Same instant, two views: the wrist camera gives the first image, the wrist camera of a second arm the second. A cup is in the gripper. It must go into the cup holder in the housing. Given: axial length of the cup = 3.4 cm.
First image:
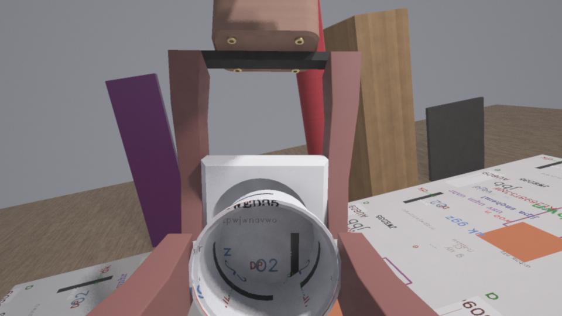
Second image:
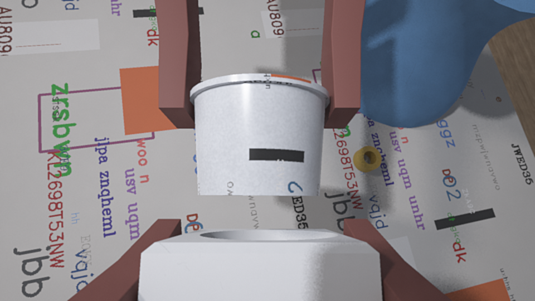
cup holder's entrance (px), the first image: (260, 227)
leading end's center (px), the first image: (267, 237)
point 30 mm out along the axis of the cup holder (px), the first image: (257, 256)
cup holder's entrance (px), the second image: (268, 234)
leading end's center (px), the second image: (259, 195)
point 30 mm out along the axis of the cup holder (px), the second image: (268, 146)
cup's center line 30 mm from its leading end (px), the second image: (260, 110)
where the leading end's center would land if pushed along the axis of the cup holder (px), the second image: (258, 234)
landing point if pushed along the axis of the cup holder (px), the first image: (267, 227)
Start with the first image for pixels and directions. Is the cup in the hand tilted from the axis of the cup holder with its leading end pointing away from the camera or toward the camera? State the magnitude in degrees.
away, 2.4 degrees
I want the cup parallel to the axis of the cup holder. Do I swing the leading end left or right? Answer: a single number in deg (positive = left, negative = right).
+0.6
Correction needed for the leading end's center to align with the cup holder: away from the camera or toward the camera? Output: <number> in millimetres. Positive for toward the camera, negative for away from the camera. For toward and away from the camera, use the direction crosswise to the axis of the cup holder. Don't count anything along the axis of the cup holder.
0
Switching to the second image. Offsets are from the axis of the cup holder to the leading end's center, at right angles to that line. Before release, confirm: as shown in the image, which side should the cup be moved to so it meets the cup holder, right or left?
Right
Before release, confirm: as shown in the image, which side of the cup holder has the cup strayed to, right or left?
Left
